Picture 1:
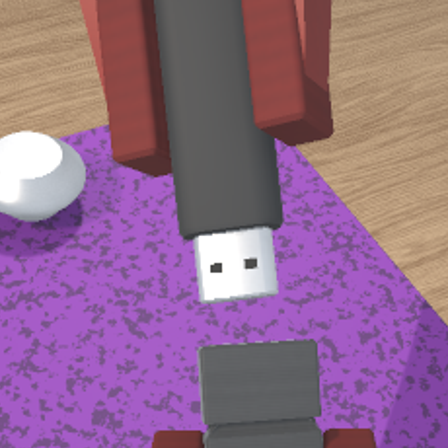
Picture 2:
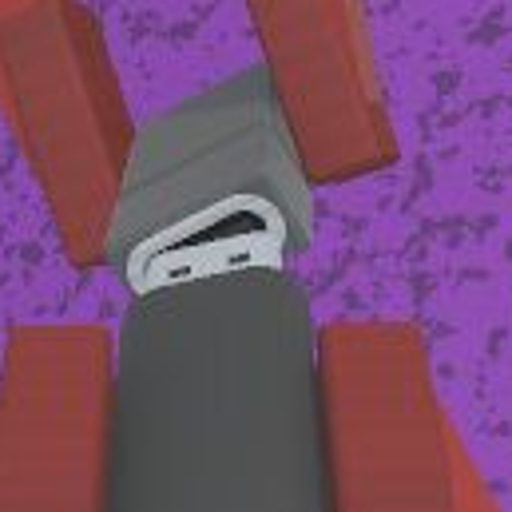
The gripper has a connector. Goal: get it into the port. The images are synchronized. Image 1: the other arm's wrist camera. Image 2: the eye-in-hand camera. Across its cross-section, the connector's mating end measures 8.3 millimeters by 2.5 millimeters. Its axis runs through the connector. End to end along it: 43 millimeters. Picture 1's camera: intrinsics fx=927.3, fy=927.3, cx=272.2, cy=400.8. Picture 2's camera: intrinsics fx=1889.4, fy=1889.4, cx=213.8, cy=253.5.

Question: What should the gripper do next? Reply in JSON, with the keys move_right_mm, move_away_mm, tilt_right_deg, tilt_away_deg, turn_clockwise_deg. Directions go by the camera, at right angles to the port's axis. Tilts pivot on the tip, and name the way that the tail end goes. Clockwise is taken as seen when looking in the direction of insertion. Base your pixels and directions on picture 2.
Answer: {"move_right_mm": -0.6, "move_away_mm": 1.8, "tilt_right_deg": -4, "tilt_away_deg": -2, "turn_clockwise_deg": -16}
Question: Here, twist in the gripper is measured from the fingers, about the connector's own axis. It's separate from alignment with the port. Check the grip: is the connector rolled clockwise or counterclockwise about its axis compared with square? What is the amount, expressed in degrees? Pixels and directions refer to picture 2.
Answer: 14° counterclockwise
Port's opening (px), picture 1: (255, 342)
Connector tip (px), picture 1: (239, 299)
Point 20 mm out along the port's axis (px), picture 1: (243, 151)
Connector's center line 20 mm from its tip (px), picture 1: (218, 108)
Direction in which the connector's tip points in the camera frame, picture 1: [0.11, 0.99, -0.01]
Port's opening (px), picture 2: (205, 251)
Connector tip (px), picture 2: (213, 258)
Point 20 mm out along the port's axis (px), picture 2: (181, 405)
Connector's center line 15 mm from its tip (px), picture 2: (215, 385)
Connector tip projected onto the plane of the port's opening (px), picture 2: (218, 227)
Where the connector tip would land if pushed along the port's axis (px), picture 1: (242, 343)
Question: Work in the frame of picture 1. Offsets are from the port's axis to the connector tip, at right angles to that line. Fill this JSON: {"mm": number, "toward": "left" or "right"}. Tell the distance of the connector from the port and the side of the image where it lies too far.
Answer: {"mm": 1.4, "toward": "left"}
